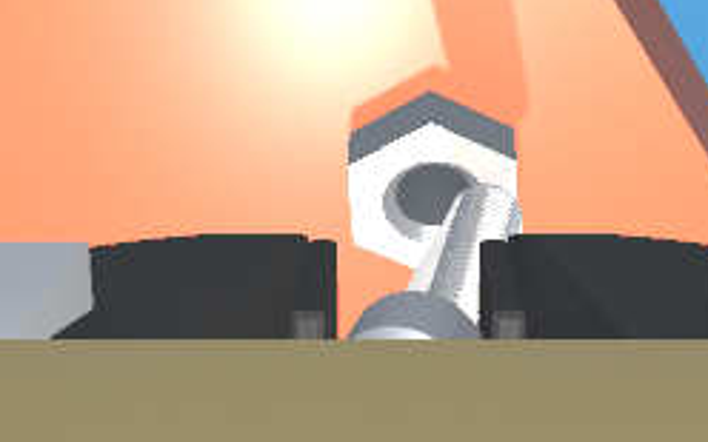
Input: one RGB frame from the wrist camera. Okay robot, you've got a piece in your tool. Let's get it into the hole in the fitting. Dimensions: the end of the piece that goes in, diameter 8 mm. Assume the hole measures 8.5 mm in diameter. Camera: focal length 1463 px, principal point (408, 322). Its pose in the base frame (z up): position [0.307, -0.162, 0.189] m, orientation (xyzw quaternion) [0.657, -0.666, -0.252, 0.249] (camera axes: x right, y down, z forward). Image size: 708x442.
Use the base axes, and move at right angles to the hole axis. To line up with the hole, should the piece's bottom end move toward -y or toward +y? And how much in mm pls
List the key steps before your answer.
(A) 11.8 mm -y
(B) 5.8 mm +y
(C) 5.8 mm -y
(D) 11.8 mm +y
Move to the right ≈ -5.9 mm, along [0.05, -1.00, 0.00]
Move away from the viewer ≈ 1.7 mm, along [-1.00, -0.05, 0.00]
y: -5.9 × -1.0 + 1.7 × -0.05 = 5.8 mm
Answer: B

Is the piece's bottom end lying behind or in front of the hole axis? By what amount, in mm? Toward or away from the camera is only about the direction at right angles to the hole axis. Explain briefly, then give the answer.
Tip at (488, 217), hole at (433, 203)
Gap along the axis ≈ 5.3 mm
Pushed straight in, it lands at (486, 188)
Its miss has a component of 12.7 px toward the viewer
Scale that way ≈ 7.28 px/mm
Offset = 12.7 / 7.28 = 1.7 mm
Answer: in front, 1.7 mm

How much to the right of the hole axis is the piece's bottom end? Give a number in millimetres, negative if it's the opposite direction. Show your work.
Tip at (488, 217), hole at (433, 203)
Gap along the axis ≈ 5.3 mm
Pushed straight in, it lands at (486, 188)
Its miss has a component of 53.2 px to the right
Scale that way ≈ 9.05 px/mm
Offset = 53.2 / 9.05 = 5.9 mm
Answer: 5.9

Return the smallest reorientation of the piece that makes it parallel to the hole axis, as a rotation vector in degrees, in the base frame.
[13, -15, 0]

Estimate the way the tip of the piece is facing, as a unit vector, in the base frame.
[-0.26, -0.23, -0.94]

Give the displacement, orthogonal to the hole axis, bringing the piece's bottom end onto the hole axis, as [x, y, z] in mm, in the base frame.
[-2.0, 5.8, 0.0]

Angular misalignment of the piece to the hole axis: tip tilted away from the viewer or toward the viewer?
away

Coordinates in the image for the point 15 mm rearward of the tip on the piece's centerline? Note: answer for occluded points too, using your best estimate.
(459, 273)

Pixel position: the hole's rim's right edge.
(471, 201)

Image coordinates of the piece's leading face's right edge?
(523, 218)

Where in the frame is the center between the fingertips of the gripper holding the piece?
(408, 333)

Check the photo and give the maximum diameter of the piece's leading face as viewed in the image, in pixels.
71 px

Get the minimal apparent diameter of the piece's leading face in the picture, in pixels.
65 px

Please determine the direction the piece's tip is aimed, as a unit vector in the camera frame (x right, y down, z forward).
[0.23, -0.43, 0.87]

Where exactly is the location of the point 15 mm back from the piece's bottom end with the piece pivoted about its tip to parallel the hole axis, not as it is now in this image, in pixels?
(494, 308)
